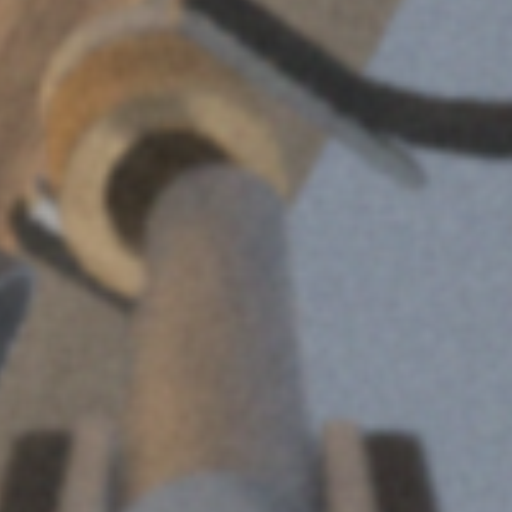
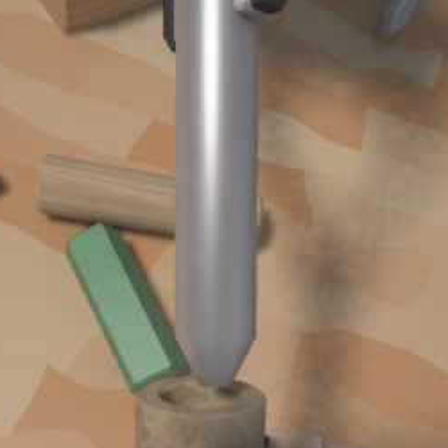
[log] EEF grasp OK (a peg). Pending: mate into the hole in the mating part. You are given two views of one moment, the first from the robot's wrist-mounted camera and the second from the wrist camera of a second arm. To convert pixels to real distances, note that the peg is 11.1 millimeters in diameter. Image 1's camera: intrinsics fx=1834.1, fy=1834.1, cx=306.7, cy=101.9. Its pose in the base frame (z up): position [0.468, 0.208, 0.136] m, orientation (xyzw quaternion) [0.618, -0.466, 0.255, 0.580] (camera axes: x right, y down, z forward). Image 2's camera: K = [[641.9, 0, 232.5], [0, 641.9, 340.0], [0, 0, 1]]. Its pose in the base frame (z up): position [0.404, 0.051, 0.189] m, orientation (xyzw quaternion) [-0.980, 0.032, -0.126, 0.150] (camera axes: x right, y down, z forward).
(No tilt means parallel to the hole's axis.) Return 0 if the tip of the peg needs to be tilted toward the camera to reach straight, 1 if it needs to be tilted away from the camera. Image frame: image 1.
0
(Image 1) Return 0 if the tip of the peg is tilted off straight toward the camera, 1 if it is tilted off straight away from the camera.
1
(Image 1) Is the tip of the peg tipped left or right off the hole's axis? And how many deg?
7° right
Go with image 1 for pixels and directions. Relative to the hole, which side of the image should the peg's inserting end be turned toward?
Left
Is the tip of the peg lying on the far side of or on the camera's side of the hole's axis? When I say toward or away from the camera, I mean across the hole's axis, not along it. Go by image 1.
Far side
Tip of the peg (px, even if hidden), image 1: [220, 207]
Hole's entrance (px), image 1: [173, 196]
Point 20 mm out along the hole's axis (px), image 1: [209, 304]
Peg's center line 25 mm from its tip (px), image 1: [219, 322]
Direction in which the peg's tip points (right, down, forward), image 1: [-0.04, -0.25, 0.97]
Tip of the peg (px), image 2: [215, 385]
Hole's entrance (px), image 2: [201, 393]
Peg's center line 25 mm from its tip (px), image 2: [216, 201]
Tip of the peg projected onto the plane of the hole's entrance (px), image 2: [215, 400]
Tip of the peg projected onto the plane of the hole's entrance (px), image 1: [216, 197]
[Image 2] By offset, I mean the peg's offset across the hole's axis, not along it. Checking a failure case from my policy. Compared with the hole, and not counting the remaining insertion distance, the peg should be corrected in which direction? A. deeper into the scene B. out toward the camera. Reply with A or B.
A
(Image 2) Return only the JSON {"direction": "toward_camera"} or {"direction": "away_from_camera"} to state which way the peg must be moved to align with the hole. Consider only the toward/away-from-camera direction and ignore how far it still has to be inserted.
{"direction": "away_from_camera"}
